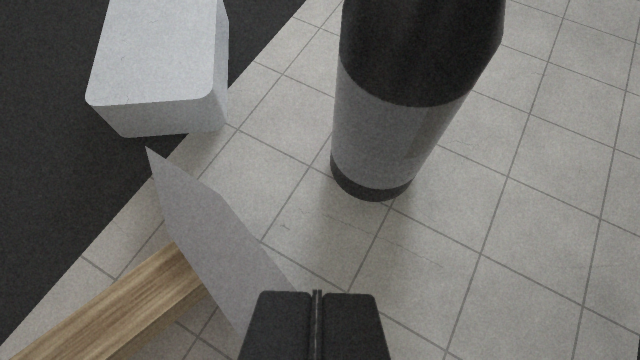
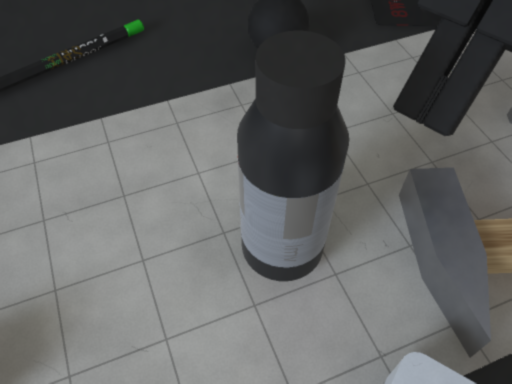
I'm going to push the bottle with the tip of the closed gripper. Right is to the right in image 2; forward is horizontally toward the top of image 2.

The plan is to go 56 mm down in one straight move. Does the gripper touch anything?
Yes
